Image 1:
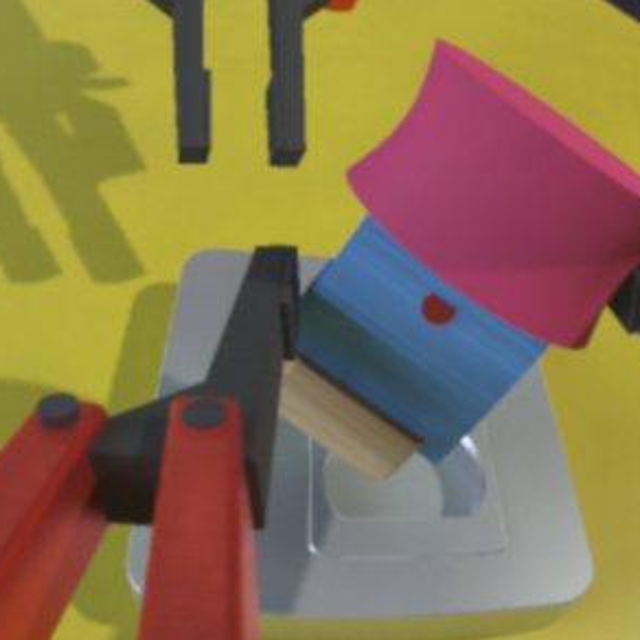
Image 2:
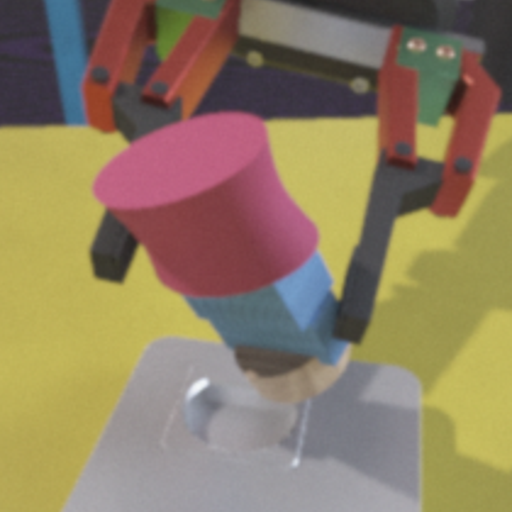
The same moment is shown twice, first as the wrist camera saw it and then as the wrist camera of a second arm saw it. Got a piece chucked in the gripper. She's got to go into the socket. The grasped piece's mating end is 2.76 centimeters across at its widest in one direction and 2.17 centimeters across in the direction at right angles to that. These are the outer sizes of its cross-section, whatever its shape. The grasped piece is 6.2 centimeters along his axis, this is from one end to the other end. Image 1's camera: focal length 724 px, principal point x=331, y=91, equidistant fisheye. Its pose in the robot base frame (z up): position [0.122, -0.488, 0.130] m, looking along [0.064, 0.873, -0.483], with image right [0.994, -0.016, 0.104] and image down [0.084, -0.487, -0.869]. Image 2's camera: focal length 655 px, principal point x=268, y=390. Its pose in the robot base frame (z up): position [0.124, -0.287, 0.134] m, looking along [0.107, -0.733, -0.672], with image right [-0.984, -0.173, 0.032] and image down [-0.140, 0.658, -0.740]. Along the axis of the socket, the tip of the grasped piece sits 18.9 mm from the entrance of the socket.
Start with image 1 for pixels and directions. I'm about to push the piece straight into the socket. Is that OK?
Not yet. Tilt the piece's tail end 23° to the left and 18° toward the viewer, pivoting on its tip. Turn it 24° anticlockwise, as seen from its tail end. Shift the piece 14.7 mm to the right and 5.1 mm away from the viewer. Then slide it straight in.
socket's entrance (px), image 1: x=403, y=473
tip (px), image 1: x=333, y=420
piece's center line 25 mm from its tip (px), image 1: x=419, y=320
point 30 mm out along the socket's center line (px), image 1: x=436, y=380
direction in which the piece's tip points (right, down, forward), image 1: [-0.53, 0.81, 0.25]
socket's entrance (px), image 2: x=241, y=409
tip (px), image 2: x=301, y=361
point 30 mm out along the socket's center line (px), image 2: x=241, y=321
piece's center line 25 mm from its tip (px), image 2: x=258, y=293
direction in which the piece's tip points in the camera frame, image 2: [0.44, 0.60, 0.67]
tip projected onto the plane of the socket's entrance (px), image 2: x=297, y=414
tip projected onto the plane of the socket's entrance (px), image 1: x=322, y=475
